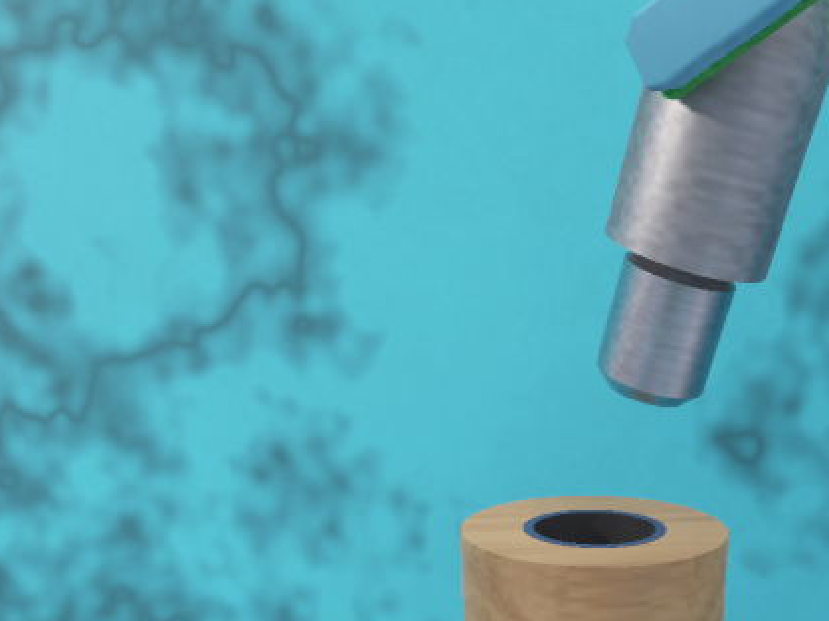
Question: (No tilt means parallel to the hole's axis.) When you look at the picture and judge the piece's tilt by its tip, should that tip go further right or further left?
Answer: The tip should go further right.
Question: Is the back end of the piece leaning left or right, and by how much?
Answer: Right, 14°
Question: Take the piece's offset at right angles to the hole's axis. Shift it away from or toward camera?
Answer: Toward
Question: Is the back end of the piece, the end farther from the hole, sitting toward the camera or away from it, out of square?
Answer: Toward the camera
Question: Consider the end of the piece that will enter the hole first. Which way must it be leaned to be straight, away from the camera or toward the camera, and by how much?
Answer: Toward the camera, 8°
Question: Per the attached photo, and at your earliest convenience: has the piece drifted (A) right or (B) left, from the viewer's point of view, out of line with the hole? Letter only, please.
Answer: A
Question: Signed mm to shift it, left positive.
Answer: 4.7 mm
